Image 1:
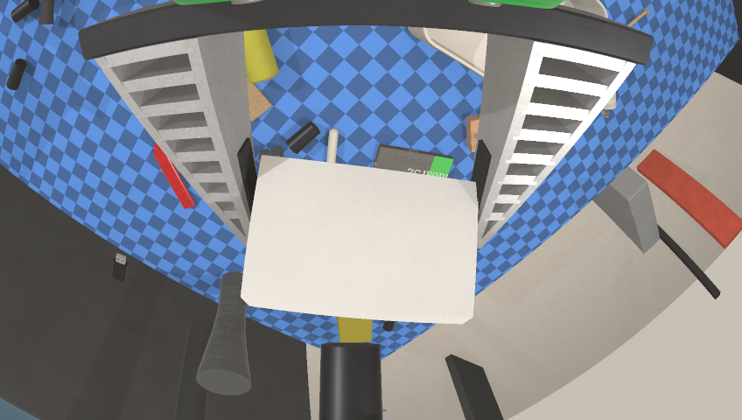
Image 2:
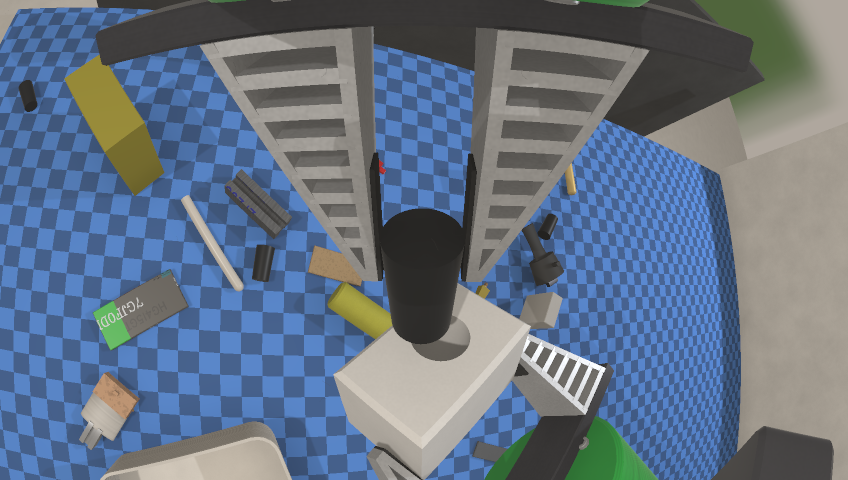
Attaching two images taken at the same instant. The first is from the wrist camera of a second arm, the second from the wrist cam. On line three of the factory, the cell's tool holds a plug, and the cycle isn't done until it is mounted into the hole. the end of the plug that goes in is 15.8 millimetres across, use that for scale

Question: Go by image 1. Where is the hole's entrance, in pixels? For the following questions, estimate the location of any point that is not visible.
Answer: x=338, y=311
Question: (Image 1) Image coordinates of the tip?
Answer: x=350, y=344
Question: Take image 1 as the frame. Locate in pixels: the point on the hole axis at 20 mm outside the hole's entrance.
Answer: x=331, y=390
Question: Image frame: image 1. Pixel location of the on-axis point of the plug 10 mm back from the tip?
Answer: x=350, y=382
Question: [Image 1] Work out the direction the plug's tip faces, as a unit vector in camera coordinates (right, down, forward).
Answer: [0.00, -0.96, 0.29]
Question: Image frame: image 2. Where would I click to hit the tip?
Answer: x=421, y=318
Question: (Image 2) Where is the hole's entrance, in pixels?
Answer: x=440, y=336
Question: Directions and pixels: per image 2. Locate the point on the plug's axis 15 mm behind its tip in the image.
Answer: x=421, y=282
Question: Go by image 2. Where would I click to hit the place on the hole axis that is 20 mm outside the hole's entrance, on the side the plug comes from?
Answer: x=443, y=284
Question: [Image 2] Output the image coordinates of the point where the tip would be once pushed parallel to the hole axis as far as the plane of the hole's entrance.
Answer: x=420, y=338
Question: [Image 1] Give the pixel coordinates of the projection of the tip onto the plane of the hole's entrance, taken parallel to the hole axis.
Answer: x=353, y=312
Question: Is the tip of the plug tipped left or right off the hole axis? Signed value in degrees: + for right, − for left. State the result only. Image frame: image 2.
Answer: -1
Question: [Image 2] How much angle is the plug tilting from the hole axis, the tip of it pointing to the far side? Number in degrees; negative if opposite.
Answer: 6
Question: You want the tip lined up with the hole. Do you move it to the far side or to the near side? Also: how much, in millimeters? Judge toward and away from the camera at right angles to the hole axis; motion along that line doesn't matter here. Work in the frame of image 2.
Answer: far side, 0.9 mm
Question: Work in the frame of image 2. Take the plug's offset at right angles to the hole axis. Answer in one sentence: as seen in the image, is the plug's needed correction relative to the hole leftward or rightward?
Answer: Its needed correction is rightward.
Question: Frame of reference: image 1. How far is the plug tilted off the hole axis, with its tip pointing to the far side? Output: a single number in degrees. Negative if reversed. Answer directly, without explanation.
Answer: 4
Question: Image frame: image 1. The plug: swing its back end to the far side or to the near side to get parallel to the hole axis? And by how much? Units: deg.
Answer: far side, 4°
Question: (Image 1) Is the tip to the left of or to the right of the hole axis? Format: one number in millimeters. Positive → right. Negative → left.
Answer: 3.7
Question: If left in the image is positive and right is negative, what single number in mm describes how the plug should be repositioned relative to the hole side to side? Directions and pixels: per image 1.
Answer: +3.7 mm
